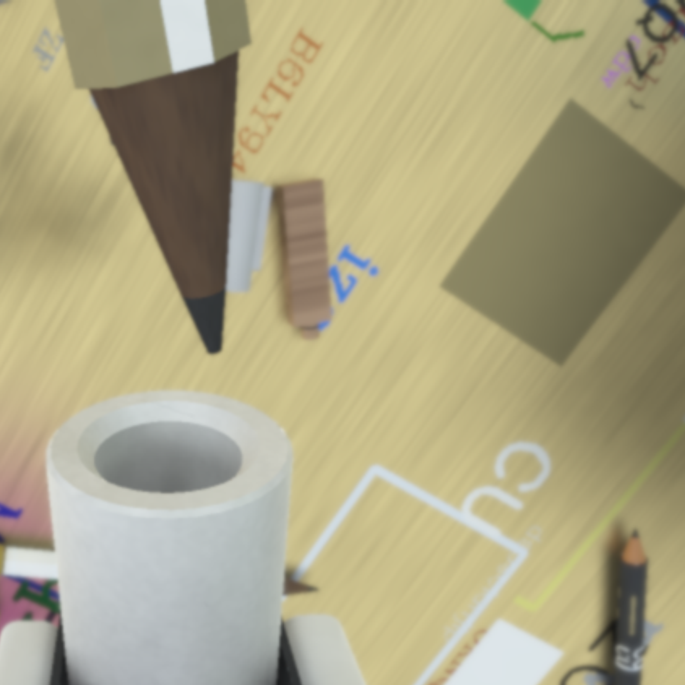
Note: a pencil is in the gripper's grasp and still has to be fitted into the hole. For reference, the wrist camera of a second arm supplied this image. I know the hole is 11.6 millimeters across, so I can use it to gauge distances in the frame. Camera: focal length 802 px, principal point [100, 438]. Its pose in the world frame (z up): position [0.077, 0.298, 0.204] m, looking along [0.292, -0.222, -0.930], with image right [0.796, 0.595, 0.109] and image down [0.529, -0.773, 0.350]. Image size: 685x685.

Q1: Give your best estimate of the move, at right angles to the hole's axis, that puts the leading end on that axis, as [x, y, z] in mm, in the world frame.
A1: [-2.5, -1.6, -2.8]
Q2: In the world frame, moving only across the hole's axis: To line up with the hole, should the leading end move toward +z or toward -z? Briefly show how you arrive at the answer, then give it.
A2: Move to the right ≈ -3.4 mm, along [0.76, 0.62, 0.21]
Move further from the camera ≈ 2.1 mm, along [0.07, 0.25, -0.97]
z: -3.4 × 0.21 + 2.1 × -0.97 = -2.8 mm
So: -z
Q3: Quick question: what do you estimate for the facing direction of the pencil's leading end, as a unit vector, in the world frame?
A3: [0.77, -0.62, -0.12]
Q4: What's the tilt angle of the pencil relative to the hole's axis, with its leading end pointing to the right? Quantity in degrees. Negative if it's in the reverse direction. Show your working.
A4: Leading end at [214, 351]
20 mm back along its center line: [156, 37]
If it were straight, that would be at [220, 27]
The difference has a component of 63.9 px to the left
At about 17.64 px/mm, that's 63.9 / 17.64 = 3.6 mm
Its tail end leans asin(3.6 / 20) = 10° that way, so its leading end points to the right
So: 10
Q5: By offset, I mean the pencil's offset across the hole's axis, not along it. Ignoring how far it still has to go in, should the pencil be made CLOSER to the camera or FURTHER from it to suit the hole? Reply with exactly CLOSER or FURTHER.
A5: FURTHER
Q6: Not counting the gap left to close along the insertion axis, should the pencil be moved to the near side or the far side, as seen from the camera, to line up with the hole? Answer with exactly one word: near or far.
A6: far
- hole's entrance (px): [167, 442]
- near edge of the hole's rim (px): [165, 483]
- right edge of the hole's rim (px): [243, 442]
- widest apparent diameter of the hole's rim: 150 px
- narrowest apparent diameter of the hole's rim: 75 px
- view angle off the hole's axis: 60°
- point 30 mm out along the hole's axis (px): [160, 0]
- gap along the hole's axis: 8.6 mm
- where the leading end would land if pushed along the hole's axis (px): [212, 457]
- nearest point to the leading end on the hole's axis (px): [166, 339]
